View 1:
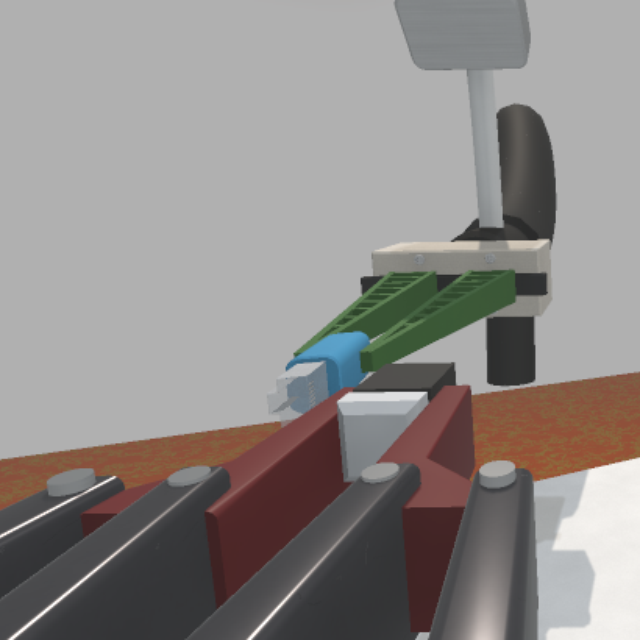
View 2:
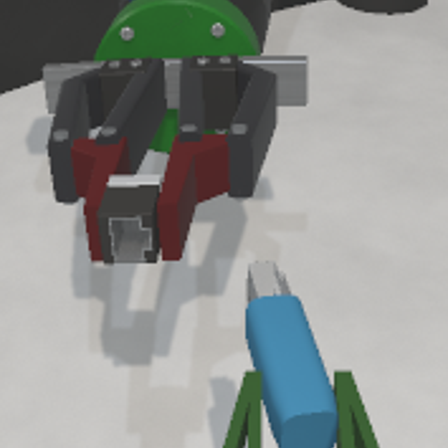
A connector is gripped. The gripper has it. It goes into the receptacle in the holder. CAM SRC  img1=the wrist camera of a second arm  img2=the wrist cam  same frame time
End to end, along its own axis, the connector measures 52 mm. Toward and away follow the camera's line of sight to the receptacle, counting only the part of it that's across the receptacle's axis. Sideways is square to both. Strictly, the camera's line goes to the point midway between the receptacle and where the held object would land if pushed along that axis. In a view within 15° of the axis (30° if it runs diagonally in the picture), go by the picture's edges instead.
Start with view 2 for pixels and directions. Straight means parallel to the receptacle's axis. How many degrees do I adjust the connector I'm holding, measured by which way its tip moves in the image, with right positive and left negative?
11.8°
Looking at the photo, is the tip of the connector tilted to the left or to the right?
To the left.
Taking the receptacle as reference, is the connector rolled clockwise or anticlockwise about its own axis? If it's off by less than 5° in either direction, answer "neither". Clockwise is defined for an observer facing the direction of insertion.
neither
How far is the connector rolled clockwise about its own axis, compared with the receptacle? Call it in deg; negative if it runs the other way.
1.5
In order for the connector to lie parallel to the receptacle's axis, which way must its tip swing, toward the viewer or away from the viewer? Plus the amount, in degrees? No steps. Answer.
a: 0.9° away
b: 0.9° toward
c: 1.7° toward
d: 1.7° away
d
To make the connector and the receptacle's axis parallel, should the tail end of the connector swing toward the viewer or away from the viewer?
Toward
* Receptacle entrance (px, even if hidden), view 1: (423, 396)
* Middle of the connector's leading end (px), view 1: (293, 402)
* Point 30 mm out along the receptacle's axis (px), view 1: (462, 355)
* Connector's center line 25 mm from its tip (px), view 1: (325, 374)
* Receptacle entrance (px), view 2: (127, 239)
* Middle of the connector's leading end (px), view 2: (260, 280)
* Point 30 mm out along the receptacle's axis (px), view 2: (109, 307)
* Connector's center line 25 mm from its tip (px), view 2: (281, 346)
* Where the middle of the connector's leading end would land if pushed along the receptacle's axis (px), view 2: (260, 255)
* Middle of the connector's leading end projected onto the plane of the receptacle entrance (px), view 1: (263, 422)
